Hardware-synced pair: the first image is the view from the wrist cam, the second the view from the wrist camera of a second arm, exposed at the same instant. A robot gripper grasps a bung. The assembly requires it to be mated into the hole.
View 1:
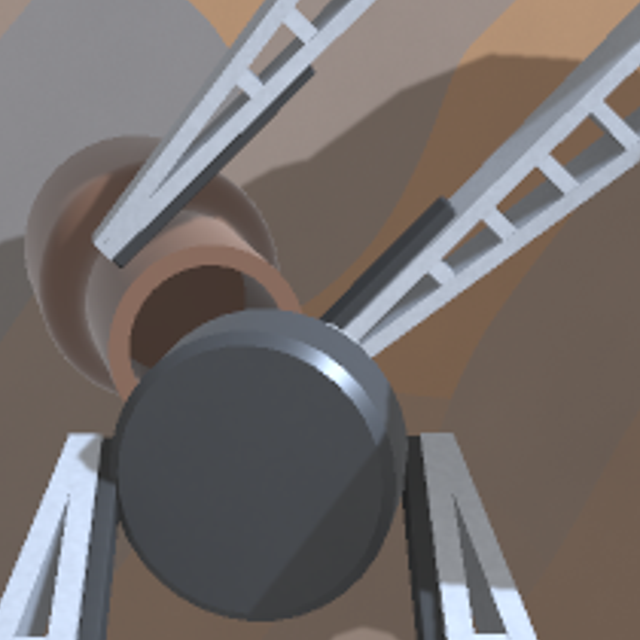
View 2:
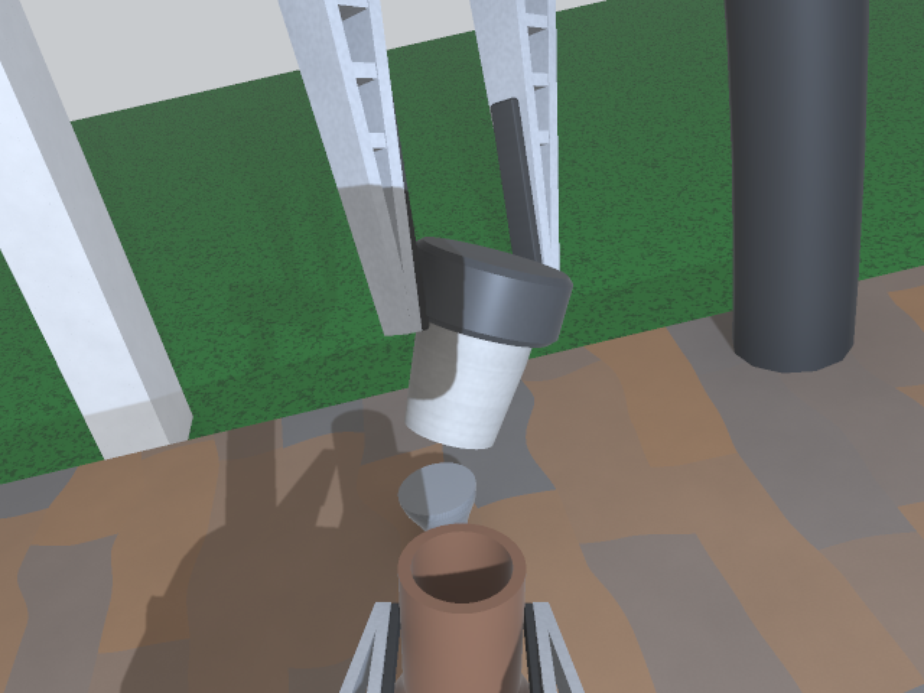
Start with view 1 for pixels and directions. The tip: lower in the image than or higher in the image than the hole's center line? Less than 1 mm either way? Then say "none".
Higher
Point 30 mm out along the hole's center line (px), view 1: (257, 410)

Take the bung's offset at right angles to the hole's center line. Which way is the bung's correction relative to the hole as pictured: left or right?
Left
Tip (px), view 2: (449, 430)
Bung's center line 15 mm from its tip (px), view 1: (277, 437)
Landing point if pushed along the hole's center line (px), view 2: (450, 584)

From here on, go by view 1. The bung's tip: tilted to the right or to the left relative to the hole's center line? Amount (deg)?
22.0° right

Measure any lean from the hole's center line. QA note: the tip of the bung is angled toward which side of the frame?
Right
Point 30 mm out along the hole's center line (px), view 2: (461, 421)
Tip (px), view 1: (306, 392)
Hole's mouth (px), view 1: (208, 344)
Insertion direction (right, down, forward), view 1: [-0.21, 0.00, 0.98]
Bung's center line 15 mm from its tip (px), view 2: (474, 336)
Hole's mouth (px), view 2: (461, 565)
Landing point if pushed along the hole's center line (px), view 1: (248, 326)
